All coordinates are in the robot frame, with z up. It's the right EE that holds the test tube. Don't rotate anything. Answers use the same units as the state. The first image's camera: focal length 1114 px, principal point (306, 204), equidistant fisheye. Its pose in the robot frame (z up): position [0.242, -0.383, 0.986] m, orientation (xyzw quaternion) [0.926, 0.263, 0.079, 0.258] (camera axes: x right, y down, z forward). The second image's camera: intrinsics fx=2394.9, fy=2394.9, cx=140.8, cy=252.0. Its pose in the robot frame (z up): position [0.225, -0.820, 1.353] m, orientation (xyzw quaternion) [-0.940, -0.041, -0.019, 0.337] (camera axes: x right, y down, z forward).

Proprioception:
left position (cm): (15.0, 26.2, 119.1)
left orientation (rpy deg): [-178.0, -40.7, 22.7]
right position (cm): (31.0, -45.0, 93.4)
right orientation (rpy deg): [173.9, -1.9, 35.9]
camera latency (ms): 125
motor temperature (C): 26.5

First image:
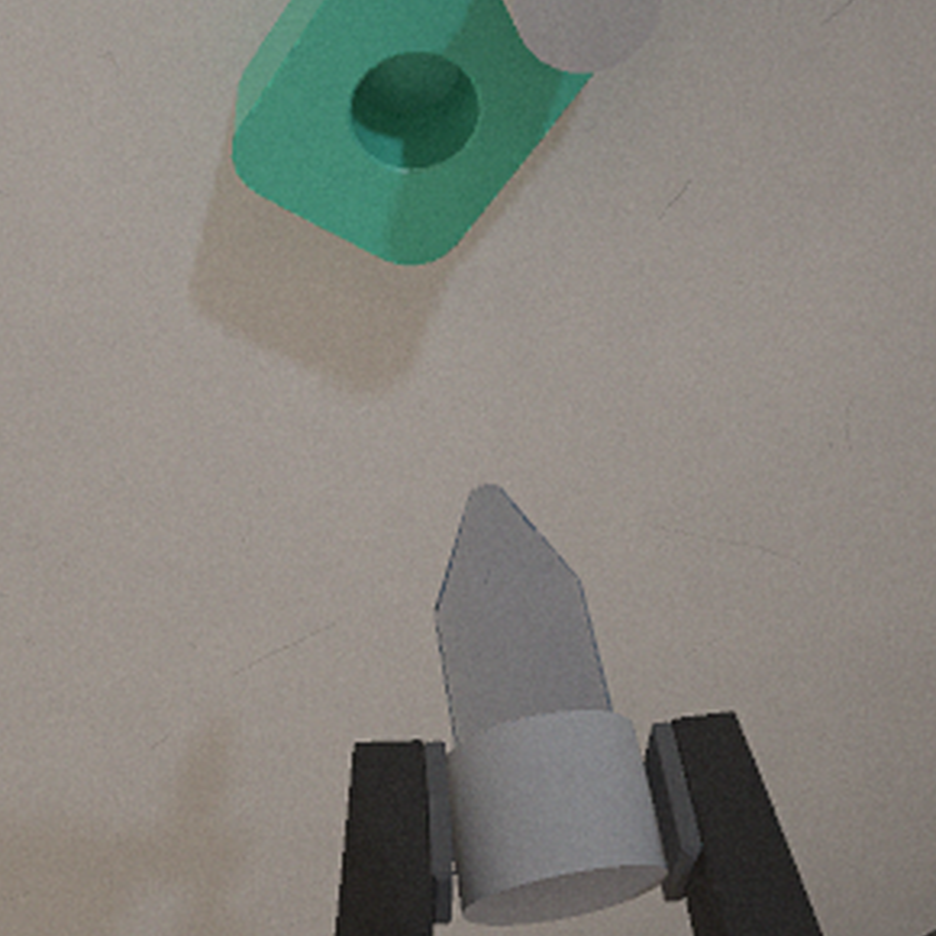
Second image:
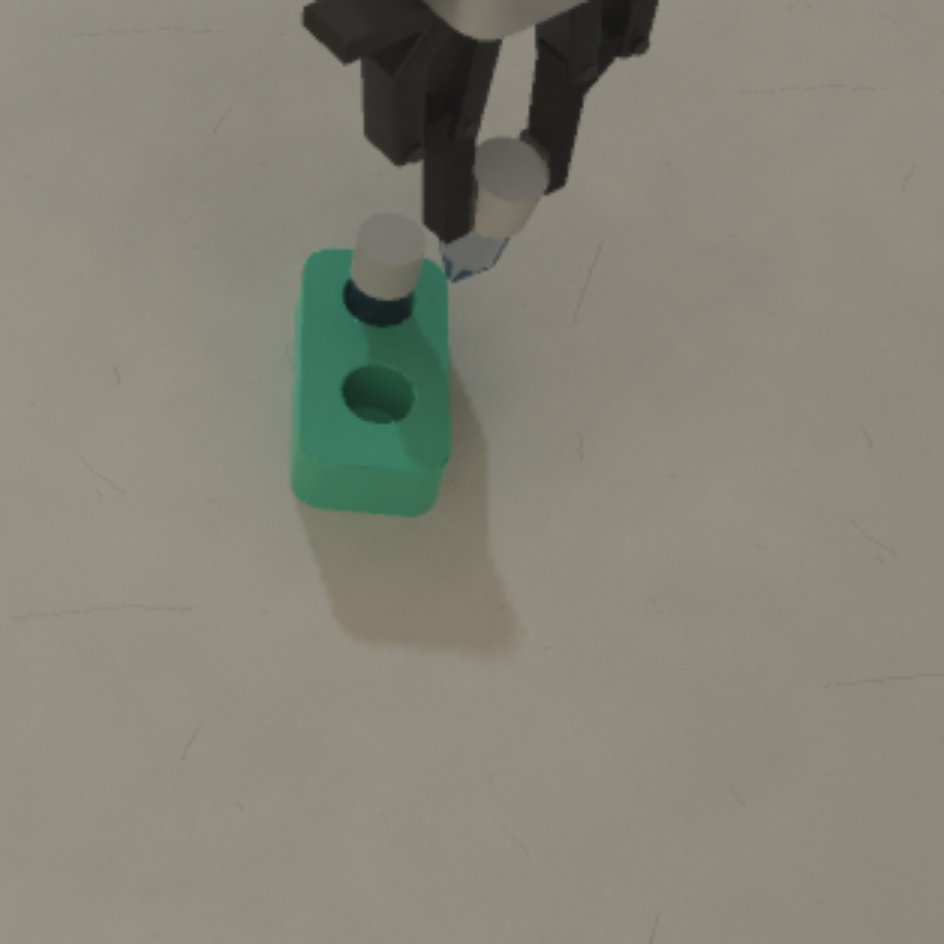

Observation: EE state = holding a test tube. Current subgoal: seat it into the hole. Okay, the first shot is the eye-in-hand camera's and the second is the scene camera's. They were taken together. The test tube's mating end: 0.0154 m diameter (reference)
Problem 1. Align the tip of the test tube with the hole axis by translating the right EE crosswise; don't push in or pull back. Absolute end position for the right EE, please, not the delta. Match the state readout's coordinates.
(30.1, -44.0, 93.4)
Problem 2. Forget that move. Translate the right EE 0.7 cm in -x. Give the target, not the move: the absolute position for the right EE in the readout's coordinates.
(30.3, -45.0, 93.4)
